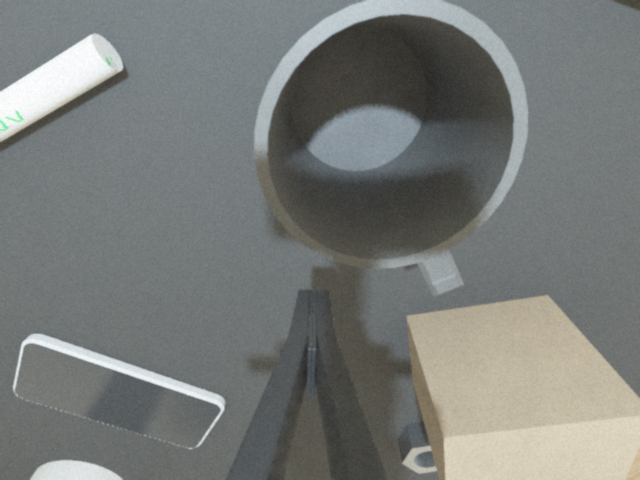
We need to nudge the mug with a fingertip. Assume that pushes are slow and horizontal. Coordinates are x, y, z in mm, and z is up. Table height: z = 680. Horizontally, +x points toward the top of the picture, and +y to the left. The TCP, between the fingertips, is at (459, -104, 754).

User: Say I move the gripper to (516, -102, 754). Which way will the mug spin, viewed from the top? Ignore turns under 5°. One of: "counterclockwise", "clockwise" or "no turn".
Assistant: clockwise
